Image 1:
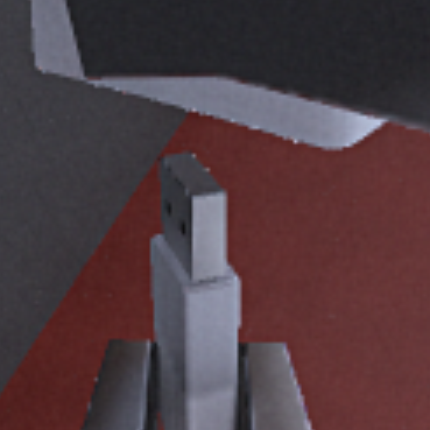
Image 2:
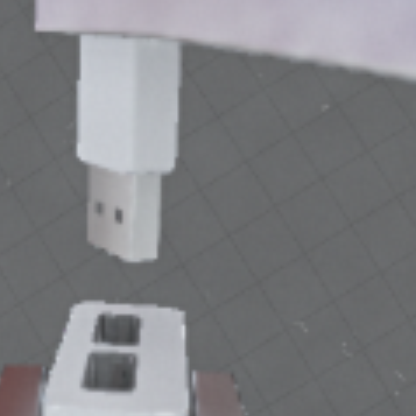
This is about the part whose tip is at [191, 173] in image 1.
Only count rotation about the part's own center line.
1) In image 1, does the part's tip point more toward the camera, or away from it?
Toward

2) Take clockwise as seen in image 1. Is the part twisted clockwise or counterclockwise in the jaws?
Counterclockwise

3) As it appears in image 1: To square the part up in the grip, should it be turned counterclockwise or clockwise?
Clockwise
